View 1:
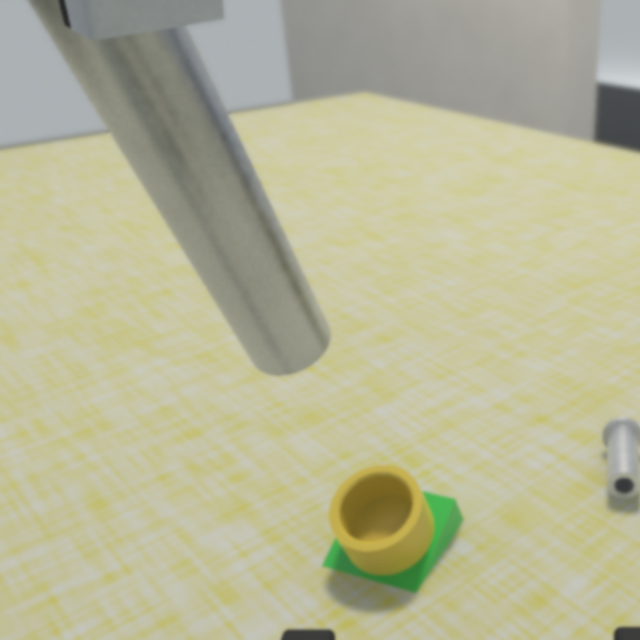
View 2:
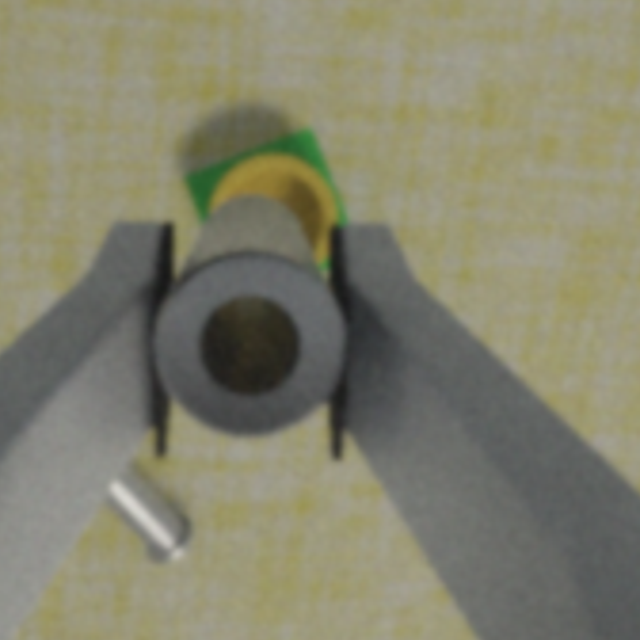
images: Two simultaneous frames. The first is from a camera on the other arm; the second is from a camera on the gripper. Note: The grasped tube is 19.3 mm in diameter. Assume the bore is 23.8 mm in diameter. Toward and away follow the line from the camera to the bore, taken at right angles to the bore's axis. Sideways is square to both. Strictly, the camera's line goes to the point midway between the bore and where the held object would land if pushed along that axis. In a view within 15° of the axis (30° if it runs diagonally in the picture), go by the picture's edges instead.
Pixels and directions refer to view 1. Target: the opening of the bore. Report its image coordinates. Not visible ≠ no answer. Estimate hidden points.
(375, 506)
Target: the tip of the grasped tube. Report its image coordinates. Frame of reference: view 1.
(290, 342)
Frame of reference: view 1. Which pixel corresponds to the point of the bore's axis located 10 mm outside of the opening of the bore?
(366, 490)
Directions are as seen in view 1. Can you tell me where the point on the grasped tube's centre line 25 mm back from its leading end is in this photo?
(248, 265)
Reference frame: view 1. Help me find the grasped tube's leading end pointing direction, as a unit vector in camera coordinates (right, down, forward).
[0.15, 0.62, 0.77]
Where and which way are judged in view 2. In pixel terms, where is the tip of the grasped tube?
(251, 247)
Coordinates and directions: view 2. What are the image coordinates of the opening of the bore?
(273, 220)
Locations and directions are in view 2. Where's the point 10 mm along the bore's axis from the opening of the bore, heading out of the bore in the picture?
(274, 223)
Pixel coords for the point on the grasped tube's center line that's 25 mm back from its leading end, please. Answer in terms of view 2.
(251, 259)
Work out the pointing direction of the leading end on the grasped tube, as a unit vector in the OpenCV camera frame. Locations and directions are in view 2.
[0.02, -0.03, 1.00]
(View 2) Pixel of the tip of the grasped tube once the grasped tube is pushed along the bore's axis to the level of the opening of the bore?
(251, 217)
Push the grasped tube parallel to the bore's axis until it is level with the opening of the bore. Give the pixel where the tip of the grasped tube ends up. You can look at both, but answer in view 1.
(385, 516)
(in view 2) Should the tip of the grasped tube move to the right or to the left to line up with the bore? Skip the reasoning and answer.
Right
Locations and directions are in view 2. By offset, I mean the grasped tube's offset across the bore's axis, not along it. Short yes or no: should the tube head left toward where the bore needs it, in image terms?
No
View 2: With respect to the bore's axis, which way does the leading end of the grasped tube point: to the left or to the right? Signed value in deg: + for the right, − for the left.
0
